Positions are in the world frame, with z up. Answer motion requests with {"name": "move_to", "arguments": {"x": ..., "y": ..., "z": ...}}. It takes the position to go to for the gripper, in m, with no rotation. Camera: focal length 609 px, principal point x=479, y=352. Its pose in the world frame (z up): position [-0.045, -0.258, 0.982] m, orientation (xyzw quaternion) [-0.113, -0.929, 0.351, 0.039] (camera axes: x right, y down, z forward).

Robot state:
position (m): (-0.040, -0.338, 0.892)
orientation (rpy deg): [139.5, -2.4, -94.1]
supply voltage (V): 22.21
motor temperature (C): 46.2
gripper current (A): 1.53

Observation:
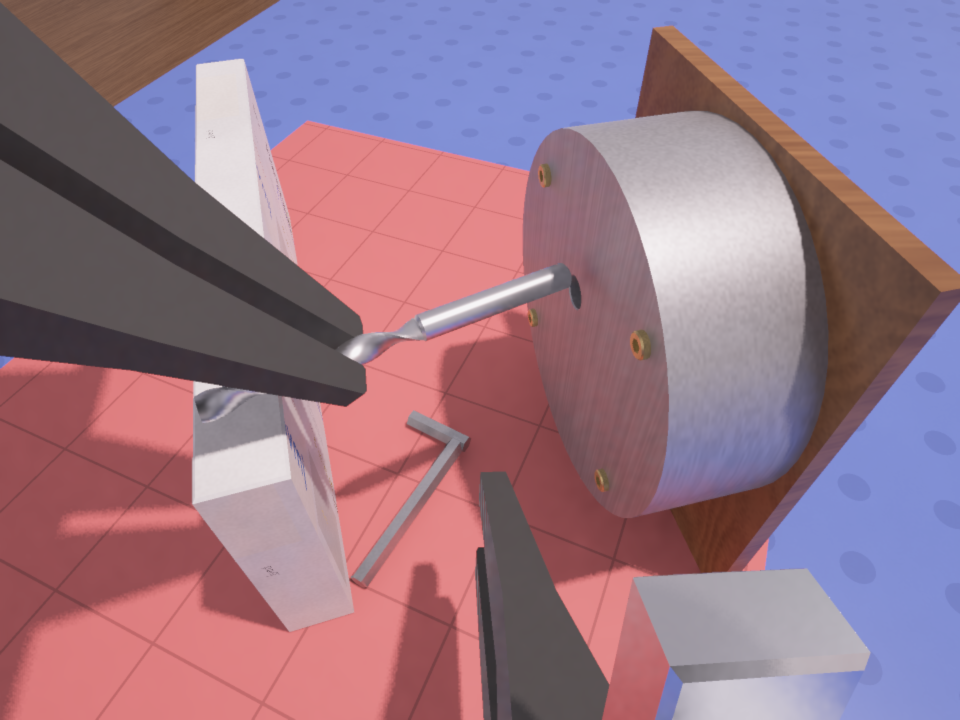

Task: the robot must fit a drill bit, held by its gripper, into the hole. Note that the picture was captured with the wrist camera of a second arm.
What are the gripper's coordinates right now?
(-0.040, -0.338, 0.892)
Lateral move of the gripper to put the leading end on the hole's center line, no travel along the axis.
{"name": "move_to", "arguments": {"x": -0.040, "y": -0.339, "z": 0.886}}
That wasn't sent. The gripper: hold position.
{"name": "move_to", "arguments": {"x": -0.040, "y": -0.338, "z": 0.892}}
